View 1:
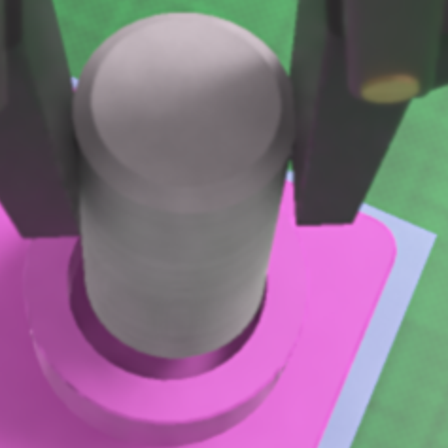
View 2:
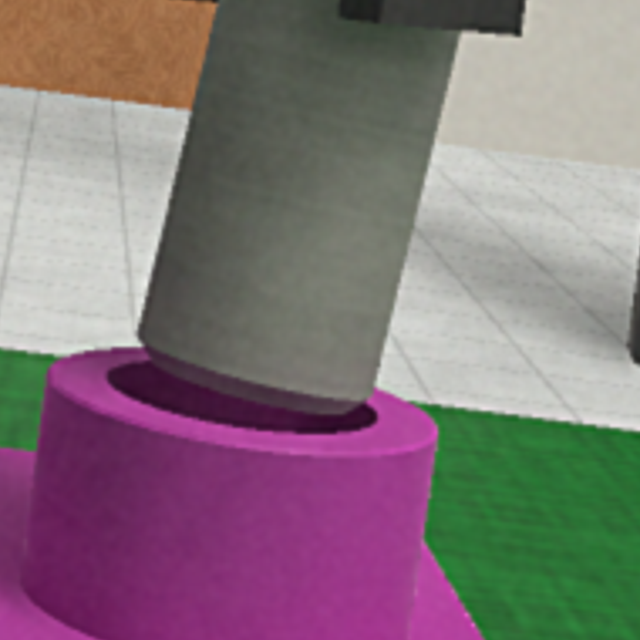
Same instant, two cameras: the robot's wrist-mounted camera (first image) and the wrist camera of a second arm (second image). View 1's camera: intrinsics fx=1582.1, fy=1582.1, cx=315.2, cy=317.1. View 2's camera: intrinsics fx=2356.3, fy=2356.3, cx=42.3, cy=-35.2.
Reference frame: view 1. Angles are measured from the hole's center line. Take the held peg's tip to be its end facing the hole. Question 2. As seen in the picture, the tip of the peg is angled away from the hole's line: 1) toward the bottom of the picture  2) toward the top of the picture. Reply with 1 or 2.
1
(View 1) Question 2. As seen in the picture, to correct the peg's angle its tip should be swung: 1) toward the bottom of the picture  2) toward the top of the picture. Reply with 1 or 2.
2
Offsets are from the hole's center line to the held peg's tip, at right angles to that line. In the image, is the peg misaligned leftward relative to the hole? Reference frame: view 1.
No
